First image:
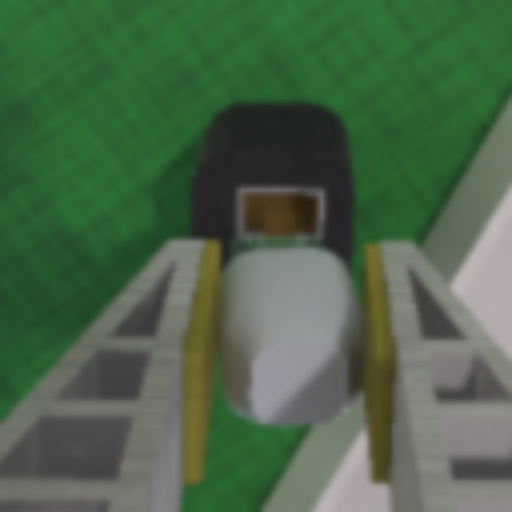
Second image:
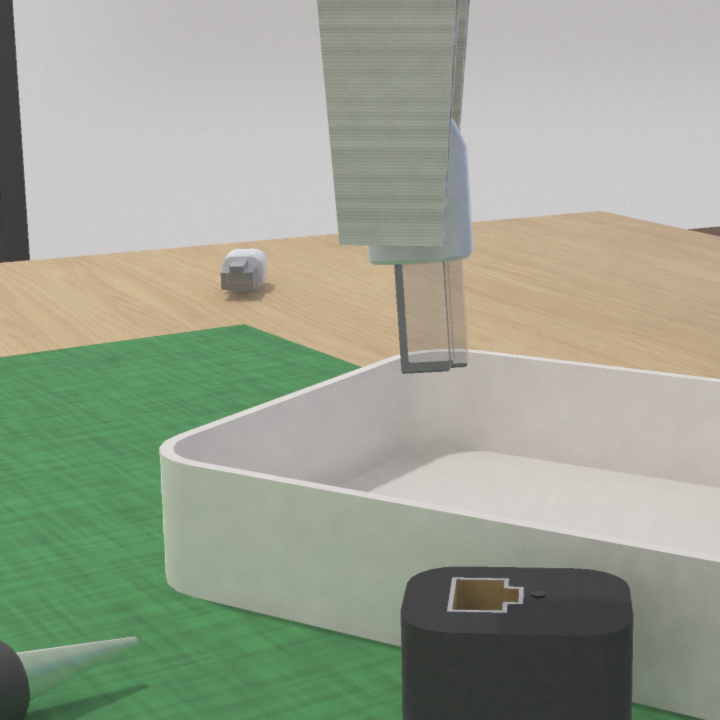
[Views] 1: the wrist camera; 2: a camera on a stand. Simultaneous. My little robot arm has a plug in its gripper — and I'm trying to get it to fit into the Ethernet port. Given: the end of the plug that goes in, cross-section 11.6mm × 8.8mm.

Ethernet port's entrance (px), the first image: (280, 213)
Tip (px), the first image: (275, 260)
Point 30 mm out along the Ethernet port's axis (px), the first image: (276, 296)
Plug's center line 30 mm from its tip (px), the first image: (294, 358)
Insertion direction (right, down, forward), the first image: [-0.06, -0.20, 0.98]
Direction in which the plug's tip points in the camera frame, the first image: [-0.15, -0.15, 0.98]
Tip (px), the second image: (428, 366)
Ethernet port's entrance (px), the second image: (478, 594)
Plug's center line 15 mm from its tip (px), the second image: (421, 259)
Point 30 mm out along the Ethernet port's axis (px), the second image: (477, 391)
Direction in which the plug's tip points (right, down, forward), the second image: [0.07, 0.99, 0.12]
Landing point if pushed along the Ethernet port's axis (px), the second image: (431, 594)
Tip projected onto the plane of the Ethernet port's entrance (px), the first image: (280, 172)
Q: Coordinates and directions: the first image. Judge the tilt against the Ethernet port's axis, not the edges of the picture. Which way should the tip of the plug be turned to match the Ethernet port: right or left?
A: Right
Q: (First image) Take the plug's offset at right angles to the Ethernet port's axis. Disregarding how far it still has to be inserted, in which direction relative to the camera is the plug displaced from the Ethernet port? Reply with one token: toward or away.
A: toward
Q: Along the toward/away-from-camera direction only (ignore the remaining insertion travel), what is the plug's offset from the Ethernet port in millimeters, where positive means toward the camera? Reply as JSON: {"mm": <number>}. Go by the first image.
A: {"mm": 6.7}
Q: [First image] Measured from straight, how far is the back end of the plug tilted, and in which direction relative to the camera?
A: 3.6°, toward the camera
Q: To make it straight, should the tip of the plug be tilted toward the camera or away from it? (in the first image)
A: The tip should be tilted 3.6° toward the camera.
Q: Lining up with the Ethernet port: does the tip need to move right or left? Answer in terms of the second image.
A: Right
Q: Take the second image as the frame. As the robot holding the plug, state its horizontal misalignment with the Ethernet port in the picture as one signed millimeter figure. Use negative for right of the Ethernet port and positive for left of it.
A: +6.7 mm
